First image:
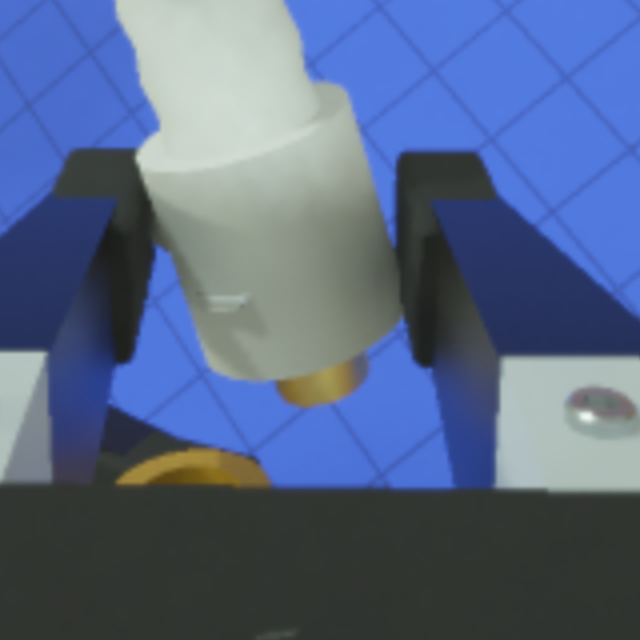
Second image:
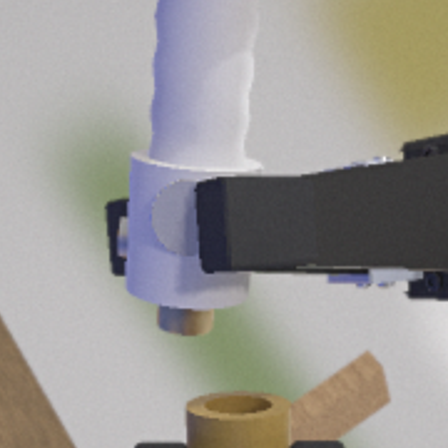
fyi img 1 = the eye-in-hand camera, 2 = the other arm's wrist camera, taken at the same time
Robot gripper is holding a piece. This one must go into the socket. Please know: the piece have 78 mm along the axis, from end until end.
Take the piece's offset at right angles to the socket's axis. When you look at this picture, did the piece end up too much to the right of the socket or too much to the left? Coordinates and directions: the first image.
right

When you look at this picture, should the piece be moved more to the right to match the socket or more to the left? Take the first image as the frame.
left

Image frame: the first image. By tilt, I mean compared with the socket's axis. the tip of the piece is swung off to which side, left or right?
right
